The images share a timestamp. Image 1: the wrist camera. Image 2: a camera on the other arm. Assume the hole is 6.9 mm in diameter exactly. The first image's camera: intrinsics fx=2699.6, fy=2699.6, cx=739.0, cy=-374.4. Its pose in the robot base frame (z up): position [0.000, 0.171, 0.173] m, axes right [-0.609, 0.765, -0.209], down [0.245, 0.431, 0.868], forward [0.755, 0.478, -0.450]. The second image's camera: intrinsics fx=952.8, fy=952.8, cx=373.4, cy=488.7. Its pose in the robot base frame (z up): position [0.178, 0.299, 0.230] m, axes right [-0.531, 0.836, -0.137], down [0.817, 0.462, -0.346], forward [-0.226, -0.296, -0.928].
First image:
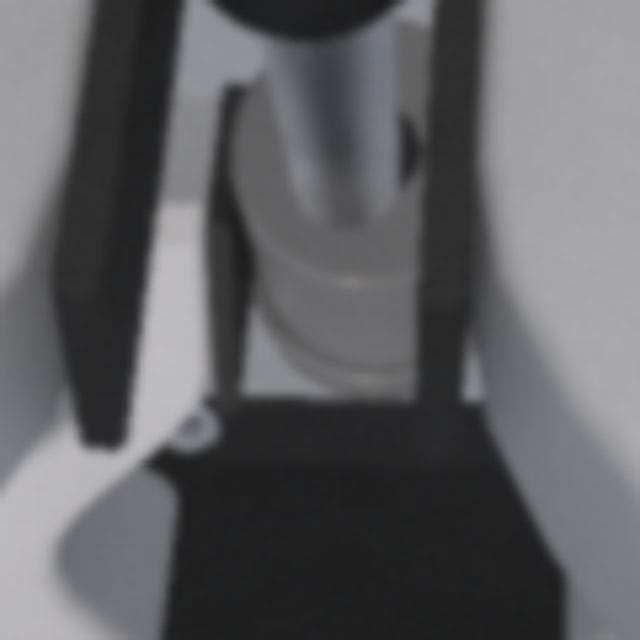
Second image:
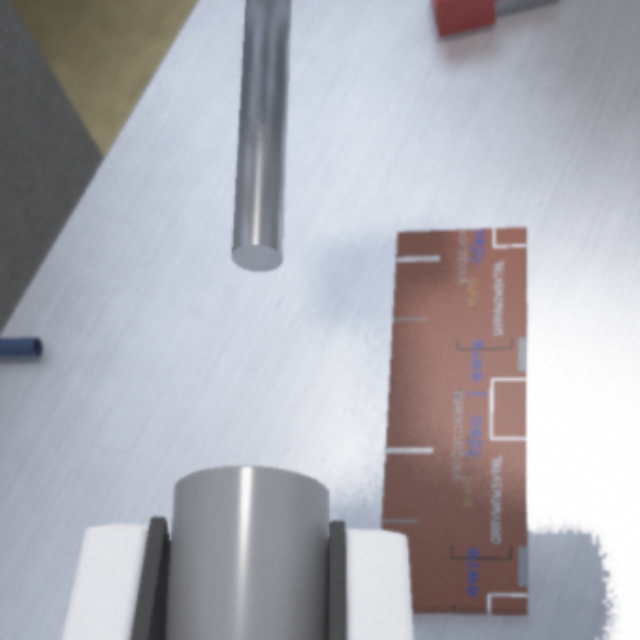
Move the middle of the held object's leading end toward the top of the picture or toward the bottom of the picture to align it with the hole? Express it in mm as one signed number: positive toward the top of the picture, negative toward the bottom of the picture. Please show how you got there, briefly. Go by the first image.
Tip at (346,175), hole at (368,146)
Gap along the axis ≈ 26.7 mm
Pushed straight in, it lands at (358,260)
Its miss has a component of 113.9 px toward the bottom of the picture
Scale that way ≈ 15.08 px/mm
Offset = 113.9 / 15.08 = 7.6 mm
Answer: 7.6
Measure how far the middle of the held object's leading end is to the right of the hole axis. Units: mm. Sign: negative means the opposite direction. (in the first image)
-0.2
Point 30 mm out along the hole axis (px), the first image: (356,31)
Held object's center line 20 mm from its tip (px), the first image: (334,92)
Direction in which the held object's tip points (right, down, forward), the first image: [-0.10, 0.40, 0.91]
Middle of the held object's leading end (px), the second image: (257,258)
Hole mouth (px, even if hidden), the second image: (252,489)
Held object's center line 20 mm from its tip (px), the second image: (263,119)
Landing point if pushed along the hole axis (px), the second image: (247,469)
